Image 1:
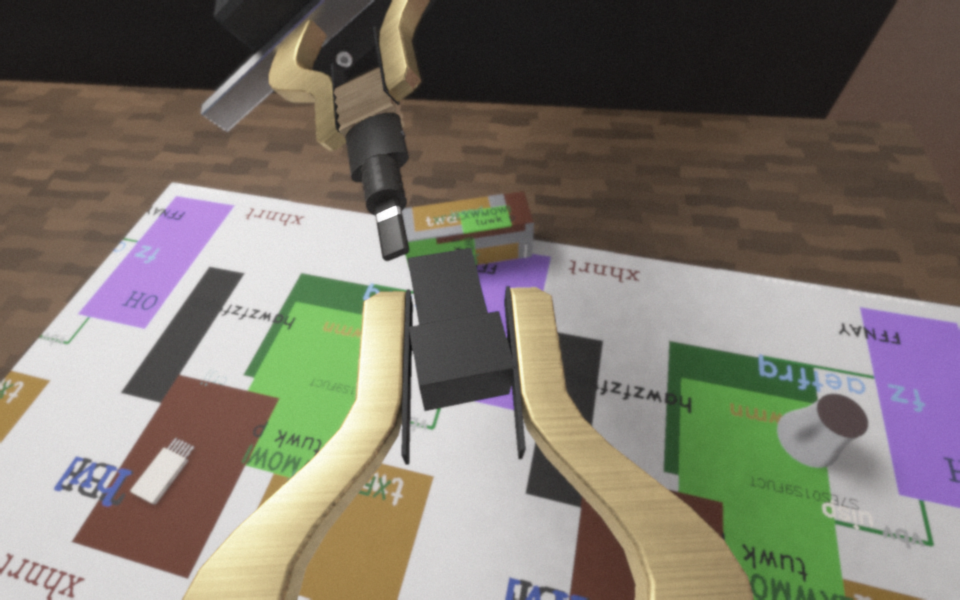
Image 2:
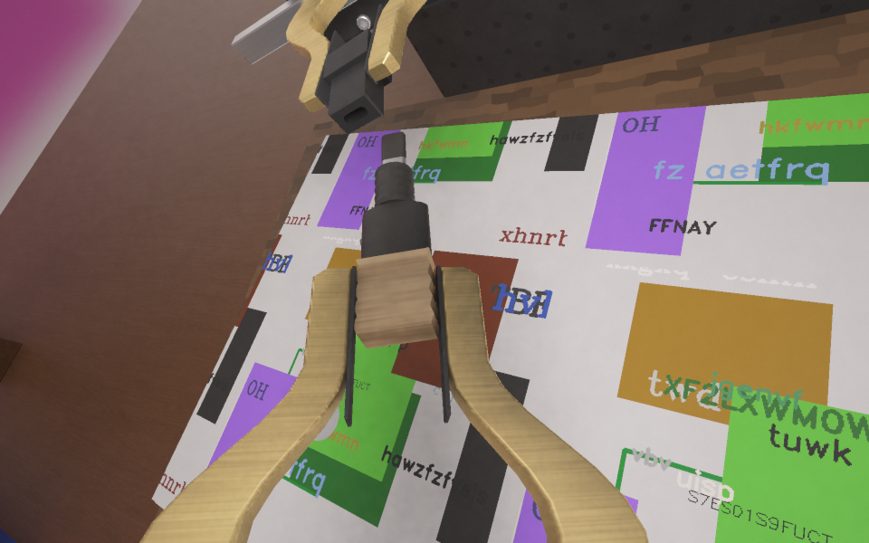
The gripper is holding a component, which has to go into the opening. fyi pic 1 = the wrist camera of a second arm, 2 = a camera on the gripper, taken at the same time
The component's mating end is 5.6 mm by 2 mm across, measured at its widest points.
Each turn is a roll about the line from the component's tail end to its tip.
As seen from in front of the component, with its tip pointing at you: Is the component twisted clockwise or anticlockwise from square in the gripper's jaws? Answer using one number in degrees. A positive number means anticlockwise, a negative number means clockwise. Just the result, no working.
-14
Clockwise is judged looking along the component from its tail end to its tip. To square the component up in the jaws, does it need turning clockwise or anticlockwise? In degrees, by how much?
clockwise, 14 degrees
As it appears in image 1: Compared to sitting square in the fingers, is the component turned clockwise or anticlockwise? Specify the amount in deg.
clockwise, 14 degrees
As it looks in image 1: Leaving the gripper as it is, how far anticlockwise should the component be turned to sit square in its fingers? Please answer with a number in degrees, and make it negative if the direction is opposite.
14
